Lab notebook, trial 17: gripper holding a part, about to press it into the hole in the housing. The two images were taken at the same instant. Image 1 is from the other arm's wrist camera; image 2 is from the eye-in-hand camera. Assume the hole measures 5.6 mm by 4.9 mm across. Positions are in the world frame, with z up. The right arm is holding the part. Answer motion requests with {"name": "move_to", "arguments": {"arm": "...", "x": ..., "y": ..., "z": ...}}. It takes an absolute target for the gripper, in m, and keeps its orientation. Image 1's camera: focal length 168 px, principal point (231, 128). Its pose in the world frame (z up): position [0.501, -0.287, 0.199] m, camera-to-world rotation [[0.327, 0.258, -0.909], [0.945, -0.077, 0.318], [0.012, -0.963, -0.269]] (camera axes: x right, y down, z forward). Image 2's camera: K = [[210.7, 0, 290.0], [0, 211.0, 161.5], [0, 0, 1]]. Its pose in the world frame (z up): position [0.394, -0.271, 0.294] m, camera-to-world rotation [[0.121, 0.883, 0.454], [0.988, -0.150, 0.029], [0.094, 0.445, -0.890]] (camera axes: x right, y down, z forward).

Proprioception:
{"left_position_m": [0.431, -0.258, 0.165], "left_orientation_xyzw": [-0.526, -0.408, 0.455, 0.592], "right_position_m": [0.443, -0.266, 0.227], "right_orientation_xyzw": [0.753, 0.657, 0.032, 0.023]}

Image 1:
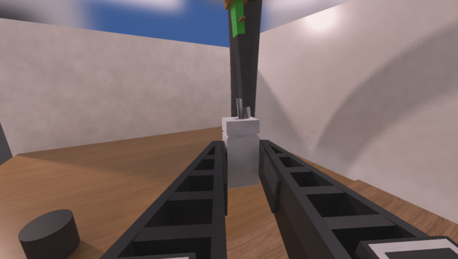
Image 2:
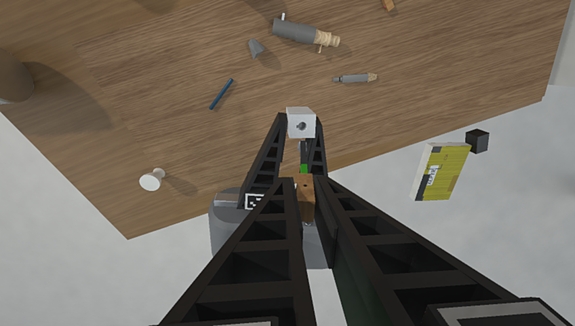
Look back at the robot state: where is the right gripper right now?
[0.443, -0.266, 0.227]
